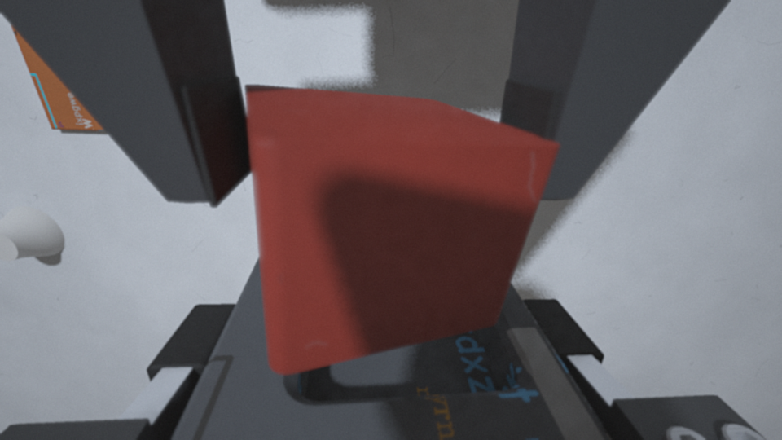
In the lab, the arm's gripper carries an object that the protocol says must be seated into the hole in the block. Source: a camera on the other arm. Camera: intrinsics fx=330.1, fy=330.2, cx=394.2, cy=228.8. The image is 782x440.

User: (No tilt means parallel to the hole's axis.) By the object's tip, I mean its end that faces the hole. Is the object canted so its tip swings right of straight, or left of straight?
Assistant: Left
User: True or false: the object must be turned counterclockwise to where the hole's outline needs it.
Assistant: False
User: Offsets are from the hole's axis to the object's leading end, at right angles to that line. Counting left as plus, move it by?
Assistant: -7 mm
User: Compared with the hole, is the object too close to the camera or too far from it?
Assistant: Too close
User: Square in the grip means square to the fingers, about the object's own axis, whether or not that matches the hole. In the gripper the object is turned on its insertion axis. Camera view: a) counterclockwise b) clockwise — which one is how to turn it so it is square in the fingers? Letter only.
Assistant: b
